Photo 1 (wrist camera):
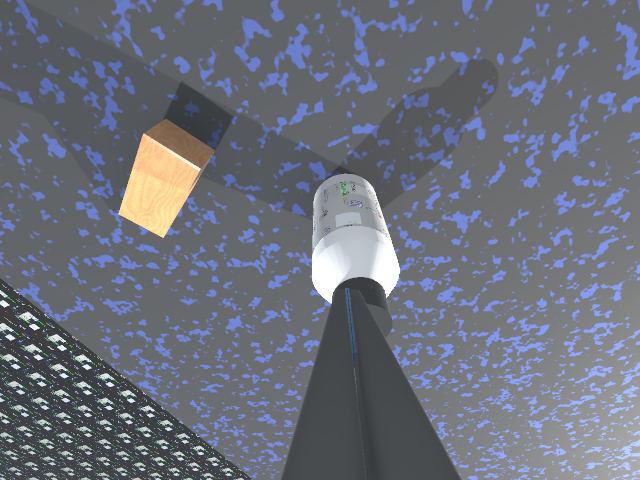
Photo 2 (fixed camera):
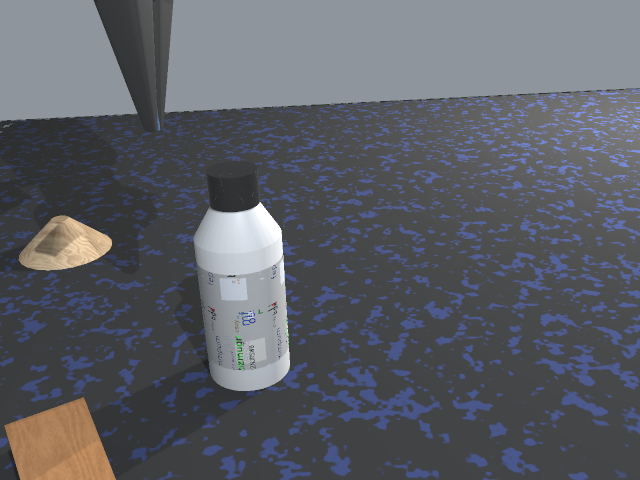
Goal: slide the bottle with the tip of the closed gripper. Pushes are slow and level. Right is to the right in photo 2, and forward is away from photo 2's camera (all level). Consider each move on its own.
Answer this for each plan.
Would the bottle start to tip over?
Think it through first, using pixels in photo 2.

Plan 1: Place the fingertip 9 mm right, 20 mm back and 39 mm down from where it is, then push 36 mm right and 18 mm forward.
Center of mass: (242, 288)
Path: (172, 211) to (244, 197)
The push is 112 mm up, and the edge of the base is 25 mm past the center of mass.
Tipping takes table friction over about 0.2, and most tables have more.
Answer: Yes

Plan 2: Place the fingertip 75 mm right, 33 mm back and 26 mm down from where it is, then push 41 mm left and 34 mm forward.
Center of mass: (242, 288)
Path: (294, 194) to (221, 174)
The push is 125 mm up, and the edge of the base is 25 mm past the center of mass.
Tipping takes table friction over about 0.2, and most tables have more.
Answer: Yes
